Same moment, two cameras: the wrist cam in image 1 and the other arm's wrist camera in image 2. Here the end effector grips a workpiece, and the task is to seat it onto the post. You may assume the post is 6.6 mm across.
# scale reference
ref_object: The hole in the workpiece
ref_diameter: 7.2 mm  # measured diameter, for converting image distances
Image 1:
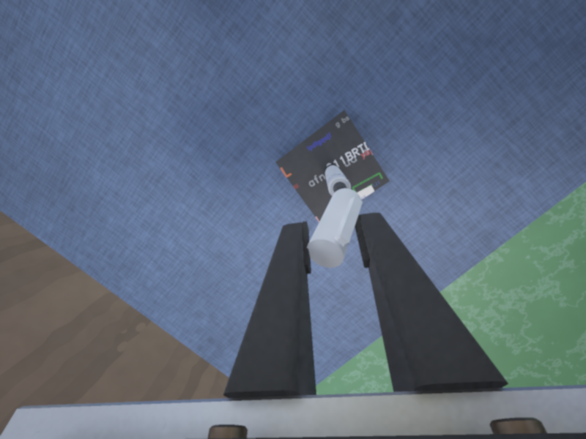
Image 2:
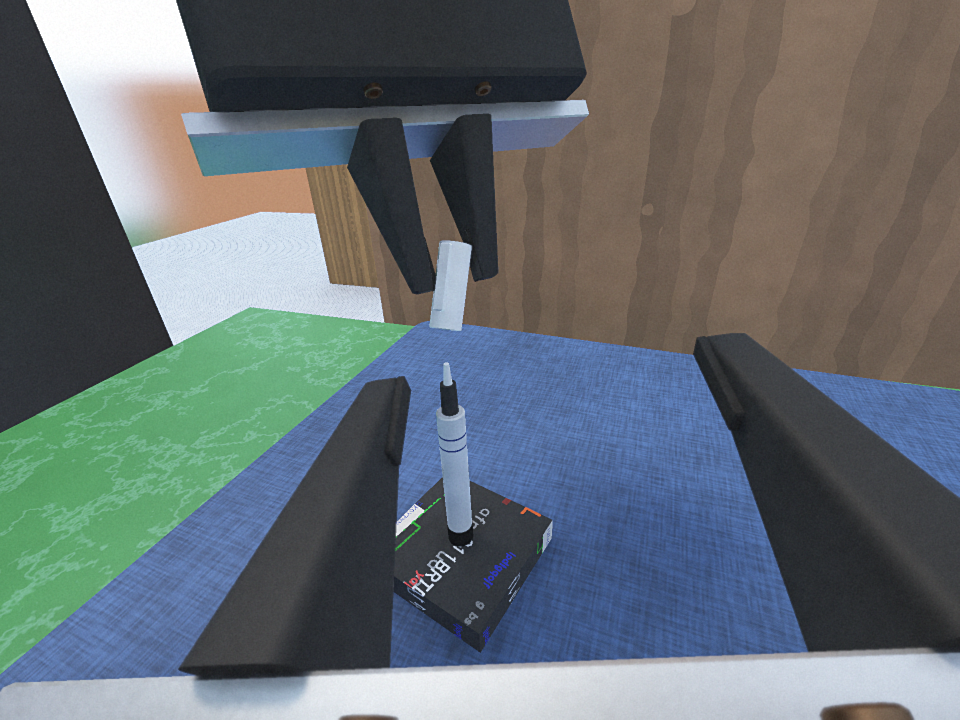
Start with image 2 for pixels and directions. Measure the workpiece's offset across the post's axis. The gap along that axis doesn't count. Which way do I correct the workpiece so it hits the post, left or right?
left
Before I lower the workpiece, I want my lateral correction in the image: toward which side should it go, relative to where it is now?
The left.
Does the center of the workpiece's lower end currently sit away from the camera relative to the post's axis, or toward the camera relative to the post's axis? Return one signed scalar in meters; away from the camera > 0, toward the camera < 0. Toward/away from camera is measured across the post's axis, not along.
-0.0014
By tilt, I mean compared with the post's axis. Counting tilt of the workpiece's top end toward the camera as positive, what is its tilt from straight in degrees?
-24°
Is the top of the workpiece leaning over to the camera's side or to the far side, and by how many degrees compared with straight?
To the far side, 24 degrees.
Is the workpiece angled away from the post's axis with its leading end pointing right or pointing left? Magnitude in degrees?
12° left
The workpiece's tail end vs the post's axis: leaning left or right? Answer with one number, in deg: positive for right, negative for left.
+12
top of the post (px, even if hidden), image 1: (343, 197)
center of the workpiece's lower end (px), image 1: (346, 201)
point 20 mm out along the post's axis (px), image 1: (349, 209)
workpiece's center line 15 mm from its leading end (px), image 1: (336, 225)
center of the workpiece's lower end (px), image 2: (445, 329)
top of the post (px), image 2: (446, 363)
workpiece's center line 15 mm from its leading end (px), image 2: (450, 284)
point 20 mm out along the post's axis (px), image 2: (441, 311)
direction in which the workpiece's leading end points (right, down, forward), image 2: [-0.13, 0.99, 0.08]
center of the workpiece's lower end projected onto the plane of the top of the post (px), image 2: (448, 365)
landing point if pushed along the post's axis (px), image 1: (343, 193)
